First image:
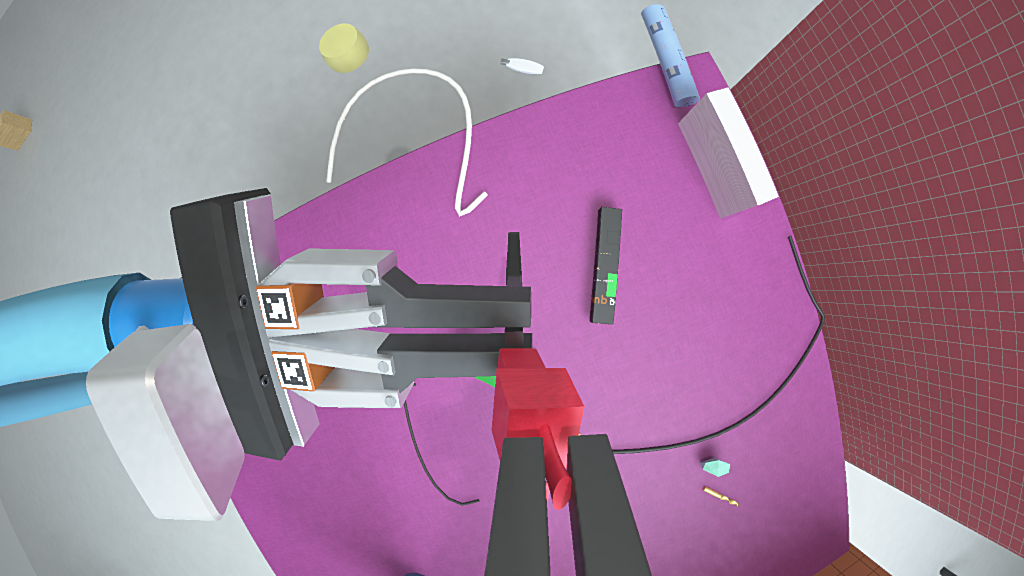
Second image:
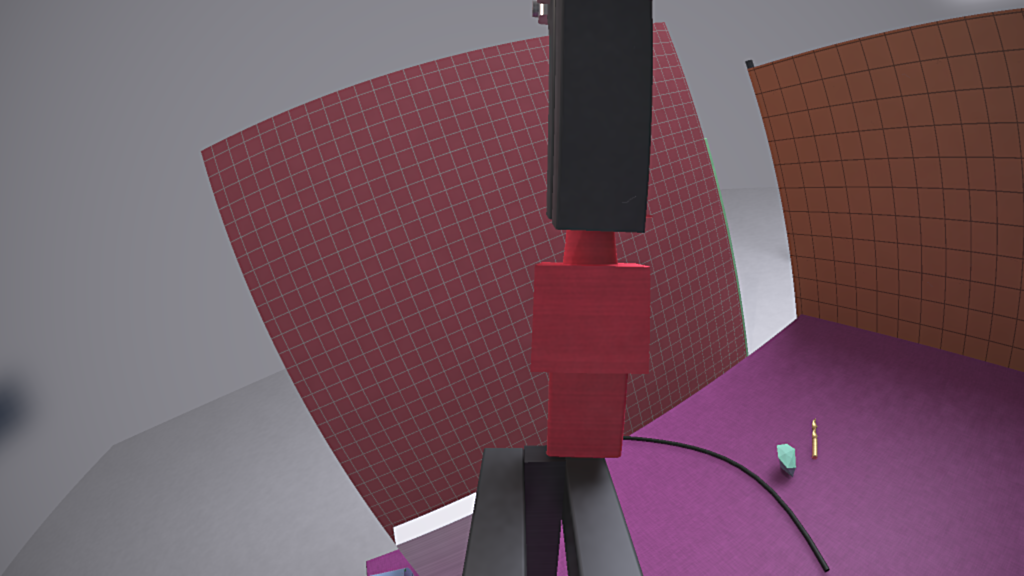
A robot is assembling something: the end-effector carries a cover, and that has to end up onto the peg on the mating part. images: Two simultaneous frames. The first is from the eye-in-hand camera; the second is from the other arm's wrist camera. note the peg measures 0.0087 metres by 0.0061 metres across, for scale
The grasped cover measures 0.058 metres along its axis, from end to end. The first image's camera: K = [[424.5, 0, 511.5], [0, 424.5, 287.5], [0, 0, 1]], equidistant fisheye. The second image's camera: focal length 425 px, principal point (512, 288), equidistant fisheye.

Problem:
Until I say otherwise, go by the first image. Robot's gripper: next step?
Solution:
Tilt the cover's rear end 10° left, pivoting on its leading end. Roll it 7° counterclockwise, as seen from its rear end. Shift the cover 0.001 m left and 0.008 m toward the camera. Then push it straight on.
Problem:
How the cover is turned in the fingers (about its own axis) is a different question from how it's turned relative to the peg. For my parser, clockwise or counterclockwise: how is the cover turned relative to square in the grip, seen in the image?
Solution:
clockwise
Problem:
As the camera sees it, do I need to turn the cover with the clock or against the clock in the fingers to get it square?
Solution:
against
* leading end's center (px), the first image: (516, 368)
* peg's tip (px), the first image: (514, 343)
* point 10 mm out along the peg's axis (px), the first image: (514, 357)
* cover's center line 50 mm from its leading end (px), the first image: (553, 469)
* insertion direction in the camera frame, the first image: [0.00, -0.31, 0.95]
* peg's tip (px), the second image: (544, 453)
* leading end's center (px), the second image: (583, 444)
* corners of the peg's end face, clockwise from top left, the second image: (524, 445), (563, 444), (565, 461), (524, 462)
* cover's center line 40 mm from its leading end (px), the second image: (590, 257)
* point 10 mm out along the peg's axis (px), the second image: (545, 415)
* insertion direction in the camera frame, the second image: [0.01, 0.97, 0.26]
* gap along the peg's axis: 0.002 m
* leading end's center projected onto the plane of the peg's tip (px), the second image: (582, 451)
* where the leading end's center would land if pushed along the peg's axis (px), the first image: (516, 366)
